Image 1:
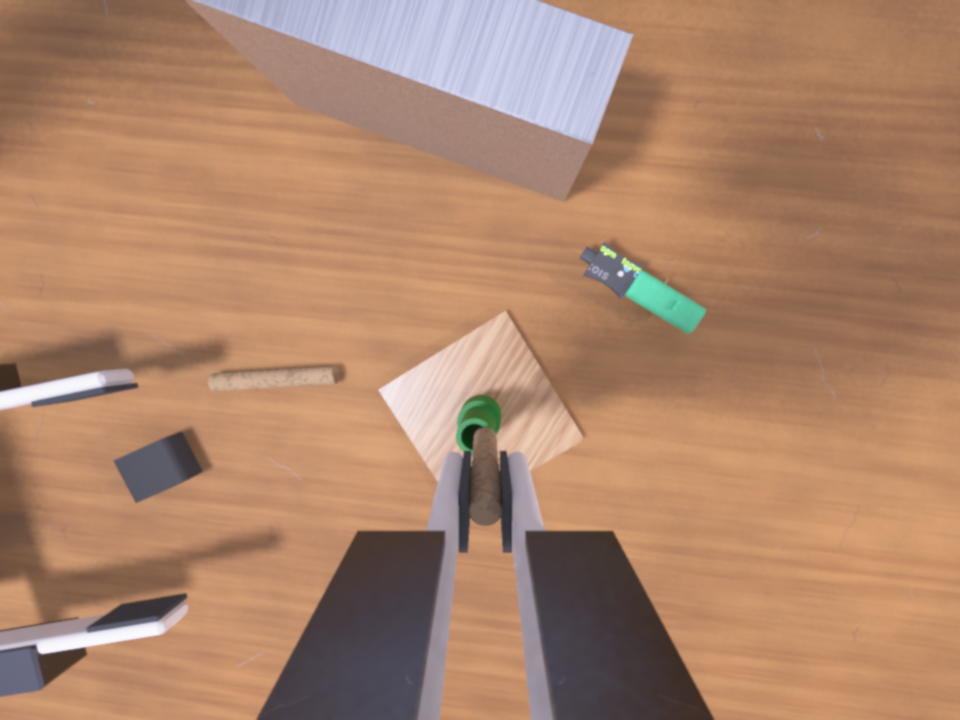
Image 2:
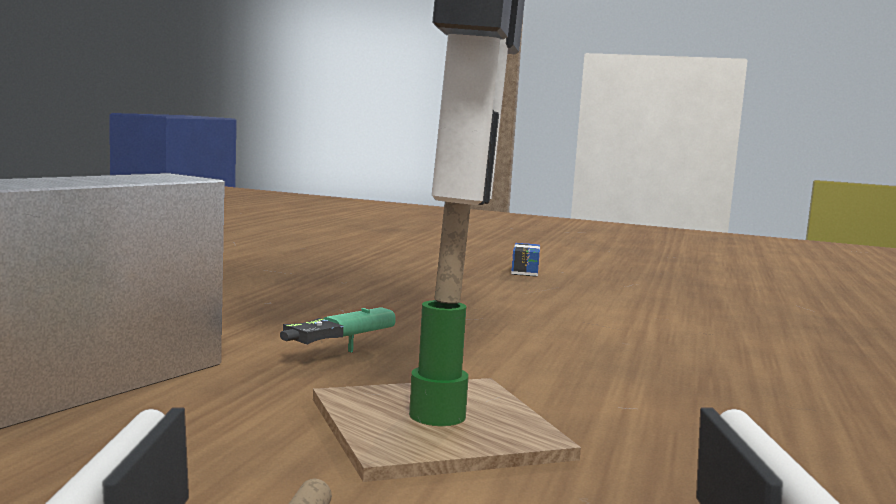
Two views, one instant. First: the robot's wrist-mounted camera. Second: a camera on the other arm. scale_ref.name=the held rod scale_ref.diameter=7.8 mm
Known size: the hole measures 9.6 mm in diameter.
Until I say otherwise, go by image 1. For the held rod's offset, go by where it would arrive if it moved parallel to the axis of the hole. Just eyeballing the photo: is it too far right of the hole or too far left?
It's too far right.
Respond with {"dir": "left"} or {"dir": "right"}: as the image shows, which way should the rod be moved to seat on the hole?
{"dir": "left"}
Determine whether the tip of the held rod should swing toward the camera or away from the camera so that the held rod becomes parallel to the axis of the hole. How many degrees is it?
1° away
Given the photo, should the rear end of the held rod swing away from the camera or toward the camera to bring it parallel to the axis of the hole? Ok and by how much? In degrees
1° toward
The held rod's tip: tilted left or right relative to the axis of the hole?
left
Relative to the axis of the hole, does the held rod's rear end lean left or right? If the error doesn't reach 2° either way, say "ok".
right
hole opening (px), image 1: x=474, y=437
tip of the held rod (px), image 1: x=485, y=437
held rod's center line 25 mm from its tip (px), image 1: x=485, y=464
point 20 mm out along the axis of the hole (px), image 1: x=469, y=455
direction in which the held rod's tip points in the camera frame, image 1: [0.00, -0.15, 0.99]
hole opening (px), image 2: x=444, y=305
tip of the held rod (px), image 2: x=447, y=301
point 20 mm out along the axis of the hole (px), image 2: x=448, y=238
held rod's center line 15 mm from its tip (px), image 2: x=452, y=251
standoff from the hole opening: 0.4 mm
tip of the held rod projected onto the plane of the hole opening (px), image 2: x=447, y=302
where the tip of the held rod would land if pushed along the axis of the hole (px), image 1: x=485, y=437
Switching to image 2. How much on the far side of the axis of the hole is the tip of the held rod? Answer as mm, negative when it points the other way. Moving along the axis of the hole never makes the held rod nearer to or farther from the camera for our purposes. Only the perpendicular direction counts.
3.7
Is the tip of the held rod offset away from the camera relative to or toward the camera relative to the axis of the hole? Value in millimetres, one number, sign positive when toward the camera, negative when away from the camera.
-3.7
